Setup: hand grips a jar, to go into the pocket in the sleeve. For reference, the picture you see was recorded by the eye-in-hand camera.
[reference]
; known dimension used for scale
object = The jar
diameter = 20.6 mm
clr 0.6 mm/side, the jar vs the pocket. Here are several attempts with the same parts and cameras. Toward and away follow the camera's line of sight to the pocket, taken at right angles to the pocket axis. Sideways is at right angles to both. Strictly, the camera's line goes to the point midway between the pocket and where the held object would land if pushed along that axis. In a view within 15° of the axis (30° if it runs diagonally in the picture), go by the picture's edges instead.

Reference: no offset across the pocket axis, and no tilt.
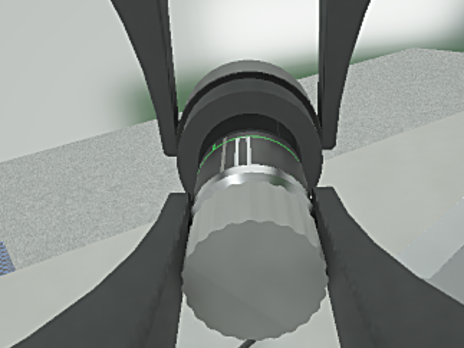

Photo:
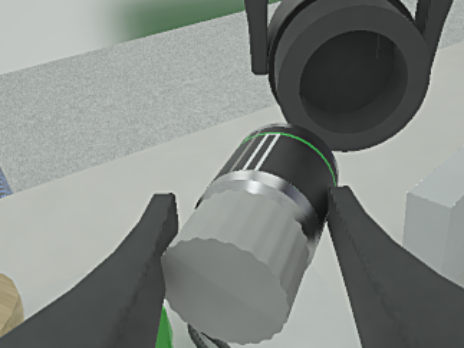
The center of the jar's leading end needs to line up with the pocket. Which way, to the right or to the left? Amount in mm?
Right, 17 mm
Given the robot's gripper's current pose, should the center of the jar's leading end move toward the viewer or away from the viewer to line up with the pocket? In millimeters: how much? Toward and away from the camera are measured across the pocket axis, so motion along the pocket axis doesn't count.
Toward, 7 mm
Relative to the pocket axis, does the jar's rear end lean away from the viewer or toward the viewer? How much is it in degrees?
Toward, 8°
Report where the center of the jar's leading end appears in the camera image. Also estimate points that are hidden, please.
(288, 167)
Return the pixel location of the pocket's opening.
(353, 85)
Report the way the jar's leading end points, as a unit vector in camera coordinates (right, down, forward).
[0.32, -0.54, 0.77]
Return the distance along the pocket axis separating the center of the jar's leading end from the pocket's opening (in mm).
12 mm

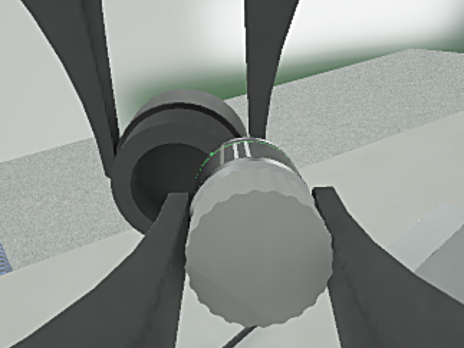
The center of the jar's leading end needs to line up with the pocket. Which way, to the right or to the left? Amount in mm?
Left, 15 mm
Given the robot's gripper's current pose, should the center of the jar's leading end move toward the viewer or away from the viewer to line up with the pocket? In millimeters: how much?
Away, 9 mm
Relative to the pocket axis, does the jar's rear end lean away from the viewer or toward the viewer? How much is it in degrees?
Toward, 9°
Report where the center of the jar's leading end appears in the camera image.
(246, 186)
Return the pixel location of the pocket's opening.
(177, 188)
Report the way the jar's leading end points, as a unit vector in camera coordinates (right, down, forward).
[-0.04, -0.31, 0.95]
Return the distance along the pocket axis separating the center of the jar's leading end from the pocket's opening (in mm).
13 mm

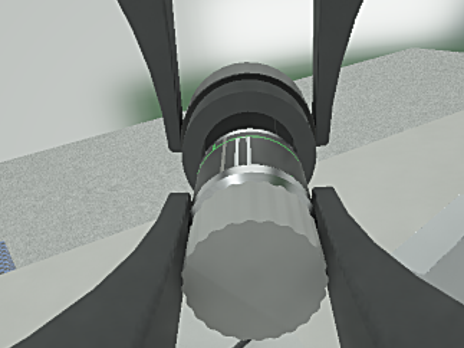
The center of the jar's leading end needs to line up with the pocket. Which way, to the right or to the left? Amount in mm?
0 mm
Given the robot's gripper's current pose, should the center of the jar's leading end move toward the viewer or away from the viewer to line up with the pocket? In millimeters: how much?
Away, 2 mm
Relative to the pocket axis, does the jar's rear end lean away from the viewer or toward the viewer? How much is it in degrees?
0°
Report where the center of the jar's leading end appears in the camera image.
(250, 175)
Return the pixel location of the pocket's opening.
(249, 158)
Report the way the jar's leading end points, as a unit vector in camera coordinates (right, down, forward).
[-0.01, -0.46, 0.89]
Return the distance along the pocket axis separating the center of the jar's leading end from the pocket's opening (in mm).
15 mm

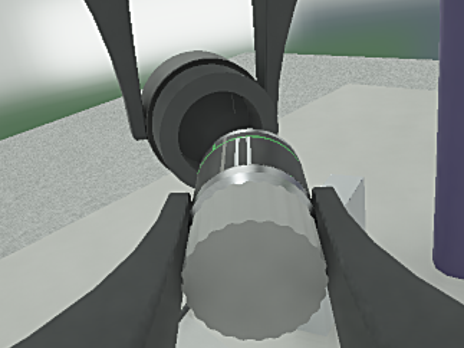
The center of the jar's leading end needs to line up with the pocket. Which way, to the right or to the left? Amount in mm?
Right, 2 mm
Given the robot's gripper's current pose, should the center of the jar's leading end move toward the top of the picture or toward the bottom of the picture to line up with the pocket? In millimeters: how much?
0 mm
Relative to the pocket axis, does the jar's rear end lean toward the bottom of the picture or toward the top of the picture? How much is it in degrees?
Down, 1°
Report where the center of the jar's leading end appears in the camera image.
(250, 175)
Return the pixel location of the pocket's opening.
(221, 135)
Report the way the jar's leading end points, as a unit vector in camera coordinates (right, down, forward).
[-0.01, -0.46, 0.89]
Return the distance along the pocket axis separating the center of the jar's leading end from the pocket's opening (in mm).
28 mm

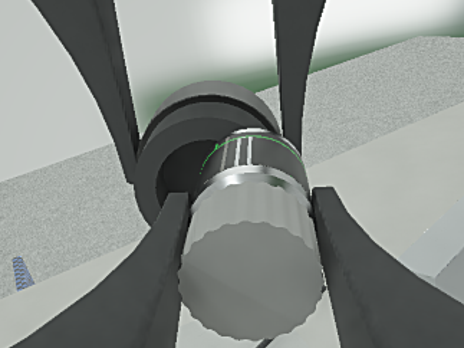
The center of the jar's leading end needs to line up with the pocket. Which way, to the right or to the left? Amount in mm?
Left, 9 mm
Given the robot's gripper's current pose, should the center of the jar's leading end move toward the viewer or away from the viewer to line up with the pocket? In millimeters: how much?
Away, 4 mm
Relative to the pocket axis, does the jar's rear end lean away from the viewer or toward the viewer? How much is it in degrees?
0°
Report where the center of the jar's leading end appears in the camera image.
(253, 175)
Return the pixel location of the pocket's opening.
(209, 190)
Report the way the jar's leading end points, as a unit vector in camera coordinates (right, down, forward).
[0.02, -0.46, 0.89]
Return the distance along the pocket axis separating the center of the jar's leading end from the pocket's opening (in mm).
1 mm

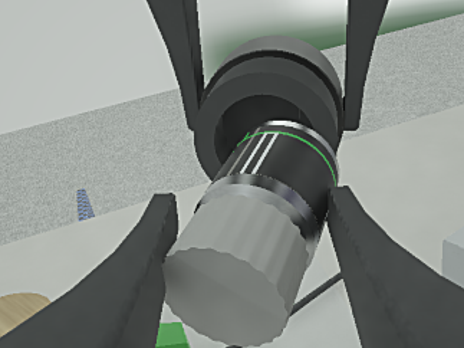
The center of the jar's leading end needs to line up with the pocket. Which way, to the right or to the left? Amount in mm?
Left, 6 mm
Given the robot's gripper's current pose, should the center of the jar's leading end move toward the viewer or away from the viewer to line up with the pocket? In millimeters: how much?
Away, 1 mm
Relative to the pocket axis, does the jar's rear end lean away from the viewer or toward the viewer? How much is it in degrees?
Away, 8°
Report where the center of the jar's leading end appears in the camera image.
(288, 163)
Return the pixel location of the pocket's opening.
(264, 144)
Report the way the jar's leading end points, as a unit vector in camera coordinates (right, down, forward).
[0.33, -0.59, 0.74]
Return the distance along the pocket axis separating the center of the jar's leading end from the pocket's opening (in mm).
9 mm

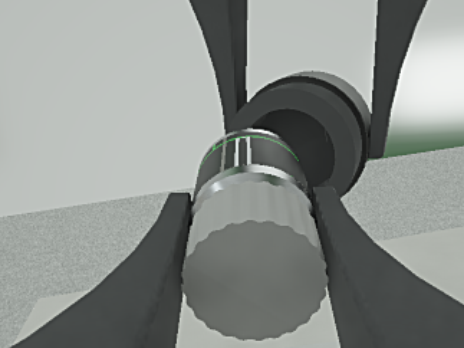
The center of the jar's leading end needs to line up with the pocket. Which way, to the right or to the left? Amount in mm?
Right, 3 mm
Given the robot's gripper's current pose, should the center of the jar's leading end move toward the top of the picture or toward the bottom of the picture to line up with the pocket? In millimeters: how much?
0 mm
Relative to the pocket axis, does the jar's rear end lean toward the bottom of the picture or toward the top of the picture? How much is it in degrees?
Down, 6°
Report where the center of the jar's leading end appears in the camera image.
(250, 175)
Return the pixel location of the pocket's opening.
(287, 156)
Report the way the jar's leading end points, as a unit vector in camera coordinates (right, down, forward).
[-0.01, -0.46, 0.89]
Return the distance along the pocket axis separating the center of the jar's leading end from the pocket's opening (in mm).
18 mm
